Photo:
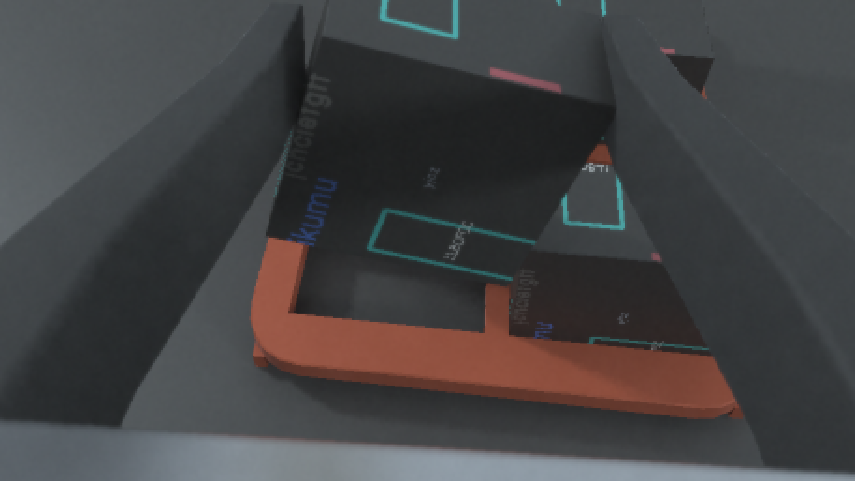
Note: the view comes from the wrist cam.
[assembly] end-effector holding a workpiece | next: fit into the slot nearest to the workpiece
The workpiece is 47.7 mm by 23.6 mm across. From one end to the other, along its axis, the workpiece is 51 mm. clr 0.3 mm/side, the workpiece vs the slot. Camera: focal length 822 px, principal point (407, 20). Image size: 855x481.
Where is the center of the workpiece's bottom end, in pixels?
(392, 213)

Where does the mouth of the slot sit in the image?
(391, 277)

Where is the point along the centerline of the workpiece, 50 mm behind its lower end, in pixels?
(471, 29)

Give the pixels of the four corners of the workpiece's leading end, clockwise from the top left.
(285, 143), (501, 192), (506, 288), (264, 237)

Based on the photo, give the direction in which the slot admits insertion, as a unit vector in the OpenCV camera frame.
[0.01, 0.72, 0.70]

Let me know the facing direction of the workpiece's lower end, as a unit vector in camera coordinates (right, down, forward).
[-0.27, 0.75, 0.61]

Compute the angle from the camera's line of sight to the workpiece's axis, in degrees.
40°

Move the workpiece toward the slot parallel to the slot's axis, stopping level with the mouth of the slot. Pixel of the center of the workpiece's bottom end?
(397, 325)

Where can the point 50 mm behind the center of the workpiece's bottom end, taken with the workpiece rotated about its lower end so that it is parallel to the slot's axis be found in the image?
(384, 38)

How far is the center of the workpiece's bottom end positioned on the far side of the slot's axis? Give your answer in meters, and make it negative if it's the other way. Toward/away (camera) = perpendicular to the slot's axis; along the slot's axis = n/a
-0.0128

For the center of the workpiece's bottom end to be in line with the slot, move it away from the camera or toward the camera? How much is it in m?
away, 0.0128 m

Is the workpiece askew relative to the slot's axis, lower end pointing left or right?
left

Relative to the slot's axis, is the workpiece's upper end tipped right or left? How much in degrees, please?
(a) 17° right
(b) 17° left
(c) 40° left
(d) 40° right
a

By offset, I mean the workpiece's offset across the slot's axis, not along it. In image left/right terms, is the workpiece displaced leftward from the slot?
No

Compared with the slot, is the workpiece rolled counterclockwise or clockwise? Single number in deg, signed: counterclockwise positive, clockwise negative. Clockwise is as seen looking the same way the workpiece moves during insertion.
3

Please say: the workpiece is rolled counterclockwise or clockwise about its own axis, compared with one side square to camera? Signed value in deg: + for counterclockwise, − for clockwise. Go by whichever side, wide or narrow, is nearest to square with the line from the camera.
15

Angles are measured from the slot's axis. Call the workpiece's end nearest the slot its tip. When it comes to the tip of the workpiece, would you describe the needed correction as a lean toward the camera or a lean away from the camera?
Away

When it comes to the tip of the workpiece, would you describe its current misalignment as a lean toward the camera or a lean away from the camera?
Toward
